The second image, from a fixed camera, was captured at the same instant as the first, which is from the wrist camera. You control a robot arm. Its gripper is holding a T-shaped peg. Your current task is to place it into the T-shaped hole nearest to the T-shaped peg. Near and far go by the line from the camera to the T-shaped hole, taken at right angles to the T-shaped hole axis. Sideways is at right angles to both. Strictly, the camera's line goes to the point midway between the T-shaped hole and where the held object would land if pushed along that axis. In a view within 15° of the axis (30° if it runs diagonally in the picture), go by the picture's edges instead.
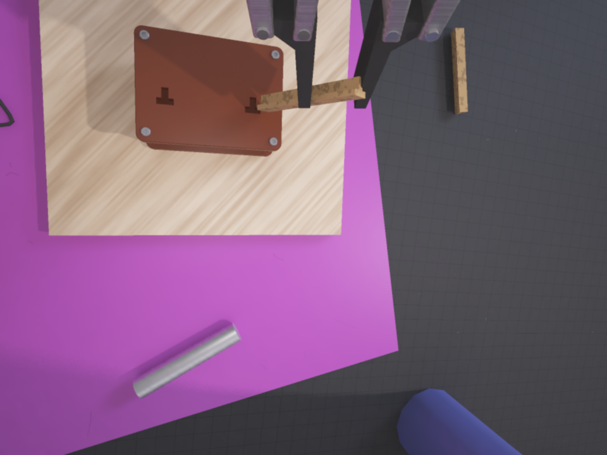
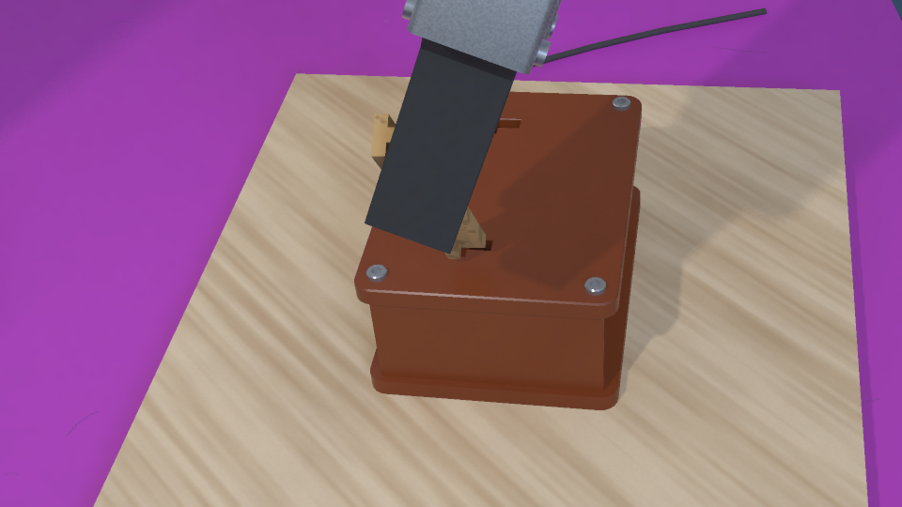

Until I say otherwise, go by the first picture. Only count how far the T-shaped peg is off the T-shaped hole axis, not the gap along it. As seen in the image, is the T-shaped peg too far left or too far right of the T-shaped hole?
Too far right

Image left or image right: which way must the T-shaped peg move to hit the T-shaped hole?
Image left

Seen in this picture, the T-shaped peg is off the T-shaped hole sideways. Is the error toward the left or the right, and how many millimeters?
Toward the right, 4.8 mm

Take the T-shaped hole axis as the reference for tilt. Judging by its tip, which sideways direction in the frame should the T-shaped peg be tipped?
Right
